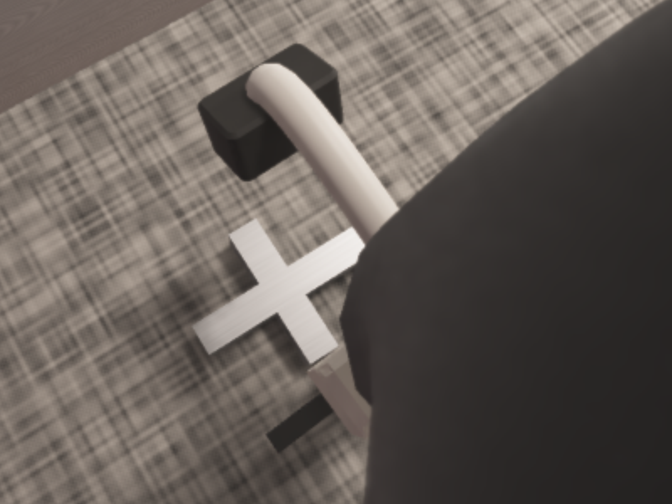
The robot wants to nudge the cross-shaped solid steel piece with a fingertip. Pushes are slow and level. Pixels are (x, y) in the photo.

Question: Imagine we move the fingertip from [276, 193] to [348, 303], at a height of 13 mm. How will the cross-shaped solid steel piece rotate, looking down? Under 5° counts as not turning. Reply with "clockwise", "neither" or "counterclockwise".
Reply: clockwise
